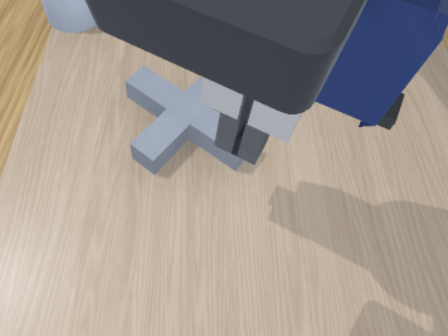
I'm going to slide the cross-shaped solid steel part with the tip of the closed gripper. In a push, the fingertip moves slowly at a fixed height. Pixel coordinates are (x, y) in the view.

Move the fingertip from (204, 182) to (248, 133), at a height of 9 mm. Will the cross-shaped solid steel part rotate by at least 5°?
Yes.
